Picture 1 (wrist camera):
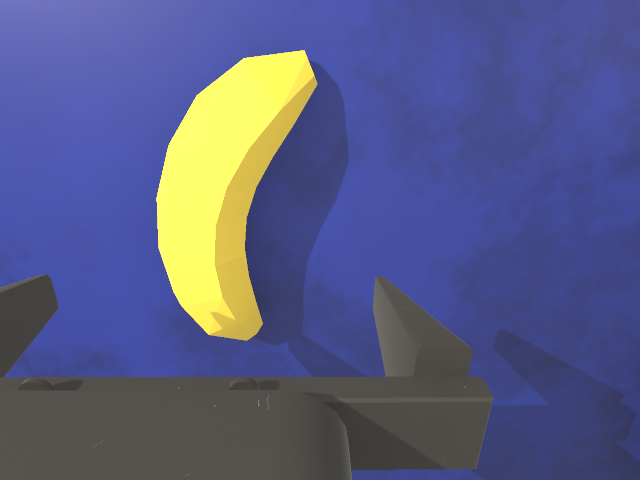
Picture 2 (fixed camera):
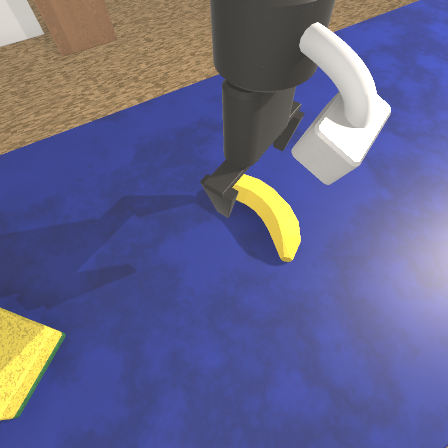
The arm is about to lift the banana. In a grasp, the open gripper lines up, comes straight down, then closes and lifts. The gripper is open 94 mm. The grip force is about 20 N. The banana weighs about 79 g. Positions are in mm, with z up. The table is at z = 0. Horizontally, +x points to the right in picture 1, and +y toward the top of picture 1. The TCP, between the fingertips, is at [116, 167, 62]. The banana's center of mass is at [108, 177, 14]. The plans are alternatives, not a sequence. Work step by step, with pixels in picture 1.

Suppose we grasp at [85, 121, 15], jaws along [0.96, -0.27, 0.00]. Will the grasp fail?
Open fingertips: [75, 305] and [283, 349]
Their height above the table: 15 mm
Way in: clear.
The fingers overlap it by 8 mm from their tips.
They meet a corner or a slope.
That's too steep for friction to hold.
Answer: Yes.

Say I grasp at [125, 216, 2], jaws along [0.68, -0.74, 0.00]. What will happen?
Open fingertips: [166, 2] and [341, 190]
Their height above the table: 2 mm
Way in: clear.
The fingers overlap it by 26 mm from their tips.
Width at the pads: 32 mm
Once gripped, the pads press on it about 10° from head-on.
Weight: about 79 g
Center of mass: [219, 210], 44 mm horizontally from the middle of where it's gripped
The pads can hold that.
Answer: It's held firmly, and lifts cleanly.

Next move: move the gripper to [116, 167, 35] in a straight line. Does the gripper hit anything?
Path of the gripper's tip: [215, 292] to [233, 253]
Height above the table: 62 mm to 35 mm
Nothing is in the way.
Answer: No

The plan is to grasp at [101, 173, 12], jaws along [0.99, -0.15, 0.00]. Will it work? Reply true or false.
Open fingertips: [86, 200] and [319, 232]
Their height above the table: 12 mm
Way in: clear.
The fingers overlap it by 18 mm from their tips.
Width at the pads: 35 mm
Once gripped, the pads press on it head-on.
Weight: about 79 g
Center of mass: [219, 210], 6 mm horizontally from the middle of where it's gripped
The pads can hold that.
Answer: true

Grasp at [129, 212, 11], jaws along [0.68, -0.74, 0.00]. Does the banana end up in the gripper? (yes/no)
Open fingertips: [169, 12] and [350, 206]
Their height above the table: 11 mm
Way in: clear.
The fingers overlap it by 17 mm from their tips.
Width at the pads: 31 mm
Once gripped, the pads press on it about 10° from head-on.
Weight: about 79 g
Center of mass: [219, 210], 43 mm horizontally from the middle of where it's gripped
The pads can hold that.
Answer: yes
